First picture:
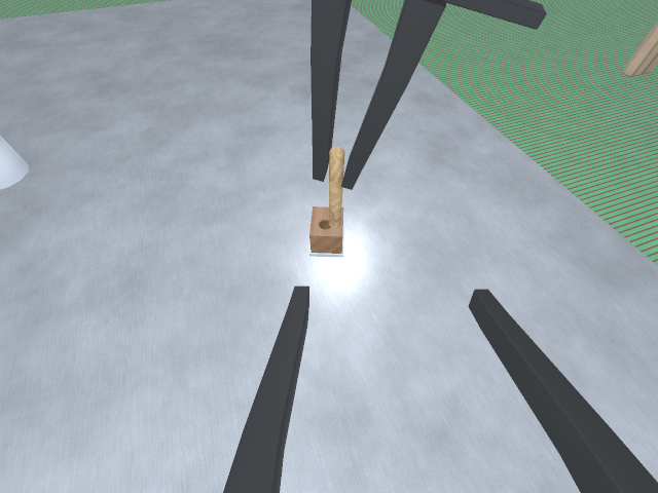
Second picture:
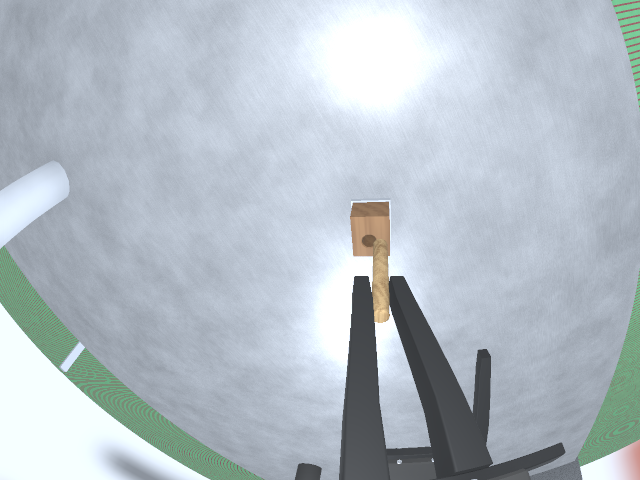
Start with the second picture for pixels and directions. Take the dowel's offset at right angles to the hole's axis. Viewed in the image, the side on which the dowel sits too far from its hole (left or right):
Right
